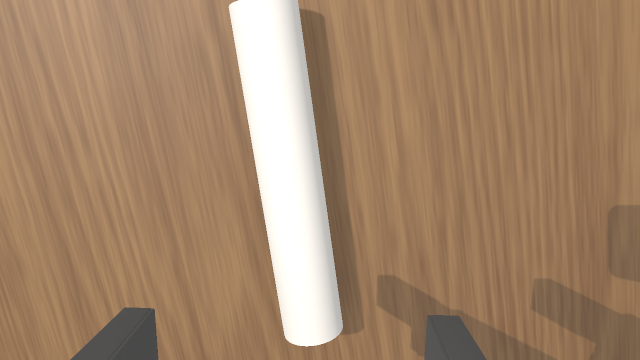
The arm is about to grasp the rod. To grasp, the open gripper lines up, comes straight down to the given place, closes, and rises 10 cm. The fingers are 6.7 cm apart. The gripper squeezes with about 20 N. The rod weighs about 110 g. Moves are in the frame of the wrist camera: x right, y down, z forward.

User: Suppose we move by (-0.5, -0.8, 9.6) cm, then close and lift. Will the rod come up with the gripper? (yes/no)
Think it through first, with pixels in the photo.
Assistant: Open fingertips: (223, 245) and (365, 248)
Their height above the table: 2.6 cm
Way in: clear.
The fingers overlap it by 0.5 cm from their tips.
They meet a corner or a slope.
That's too steep for friction to hold.
Answer: no

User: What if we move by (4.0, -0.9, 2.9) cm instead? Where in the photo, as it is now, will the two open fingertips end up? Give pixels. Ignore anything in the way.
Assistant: (316, 276) and (529, 280)

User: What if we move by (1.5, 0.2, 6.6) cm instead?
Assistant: (255, 283) and (422, 287)

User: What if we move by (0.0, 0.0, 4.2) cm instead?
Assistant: (202, 293) and (395, 298)

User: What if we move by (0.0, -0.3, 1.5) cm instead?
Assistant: (176, 306) and (412, 312)

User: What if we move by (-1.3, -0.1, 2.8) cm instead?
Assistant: (150, 302) and (362, 308)

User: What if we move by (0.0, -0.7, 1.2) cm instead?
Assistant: (173, 297) and (414, 303)
